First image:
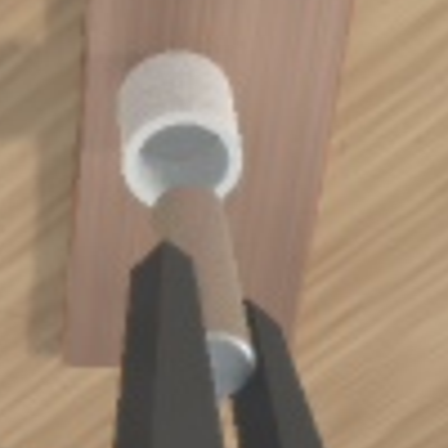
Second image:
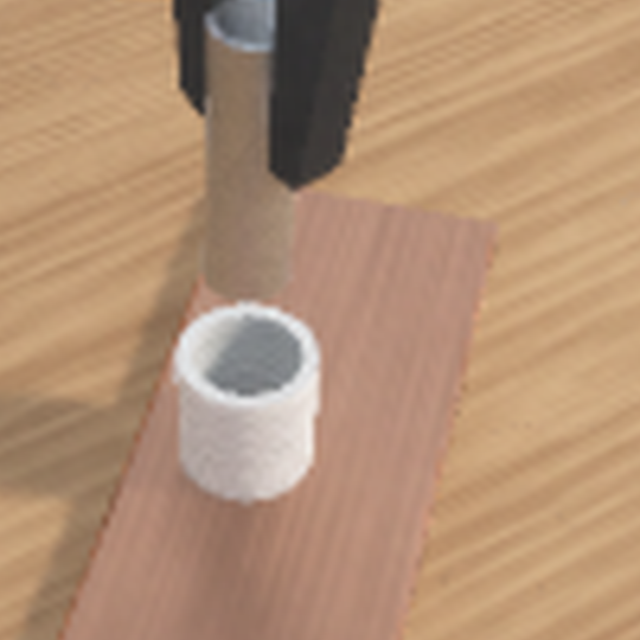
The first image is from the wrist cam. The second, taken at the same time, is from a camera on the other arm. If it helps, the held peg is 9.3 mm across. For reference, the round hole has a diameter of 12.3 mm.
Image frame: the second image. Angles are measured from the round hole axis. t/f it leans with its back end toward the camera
false
